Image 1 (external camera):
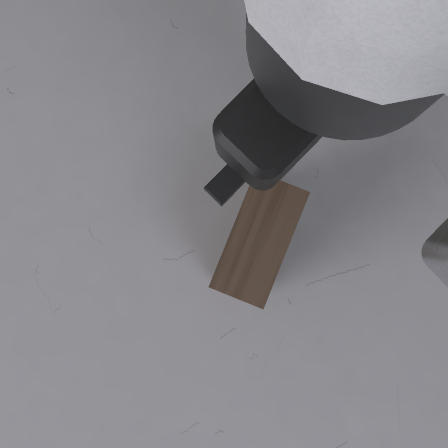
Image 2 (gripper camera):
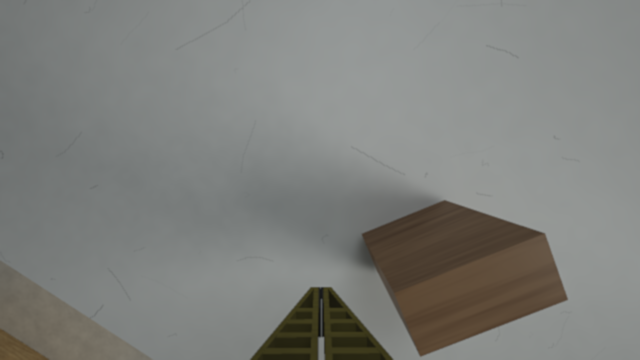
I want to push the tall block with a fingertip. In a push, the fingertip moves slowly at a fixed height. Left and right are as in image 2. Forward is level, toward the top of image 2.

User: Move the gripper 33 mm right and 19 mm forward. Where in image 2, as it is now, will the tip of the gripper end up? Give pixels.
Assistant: (391, 260)

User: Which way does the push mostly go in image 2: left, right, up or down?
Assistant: right

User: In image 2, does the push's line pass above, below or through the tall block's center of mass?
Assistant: Above it

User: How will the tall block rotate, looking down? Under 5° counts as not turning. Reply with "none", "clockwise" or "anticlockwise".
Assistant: clockwise
